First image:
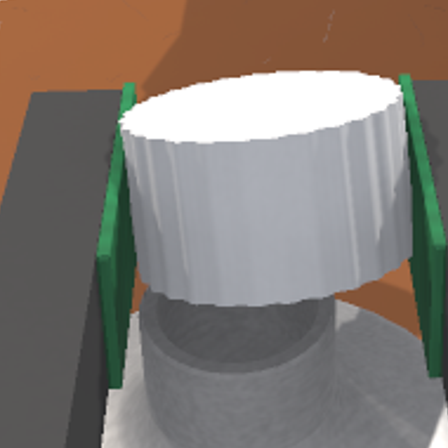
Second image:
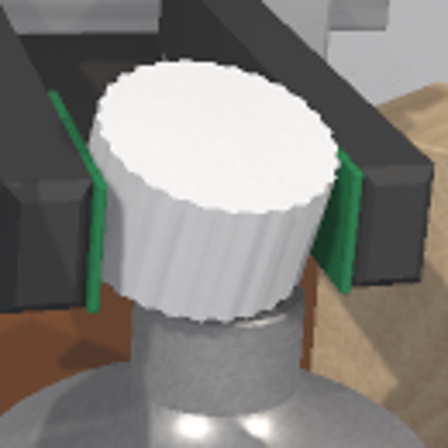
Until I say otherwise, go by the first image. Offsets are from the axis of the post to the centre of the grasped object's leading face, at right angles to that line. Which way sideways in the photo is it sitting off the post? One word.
right
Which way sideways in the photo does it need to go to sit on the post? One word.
left
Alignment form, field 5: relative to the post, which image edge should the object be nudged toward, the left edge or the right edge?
Left edge
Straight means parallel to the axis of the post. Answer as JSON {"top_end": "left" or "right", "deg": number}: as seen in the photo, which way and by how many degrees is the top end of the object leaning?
{"top_end": "left", "deg": 4}
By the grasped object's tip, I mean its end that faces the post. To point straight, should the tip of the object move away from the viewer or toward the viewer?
away
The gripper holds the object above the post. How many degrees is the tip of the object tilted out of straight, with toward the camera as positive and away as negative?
+21°
